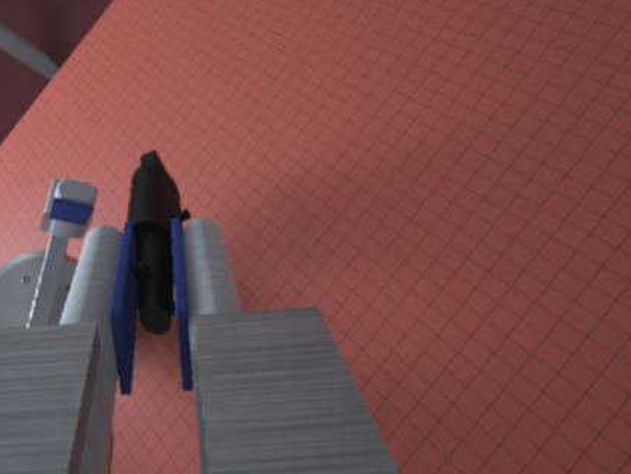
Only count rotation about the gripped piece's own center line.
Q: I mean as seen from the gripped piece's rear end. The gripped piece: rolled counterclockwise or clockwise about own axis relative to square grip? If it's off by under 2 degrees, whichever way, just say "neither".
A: Counterclockwise

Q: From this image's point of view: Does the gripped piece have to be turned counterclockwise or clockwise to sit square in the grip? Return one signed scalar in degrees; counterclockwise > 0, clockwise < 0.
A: -21
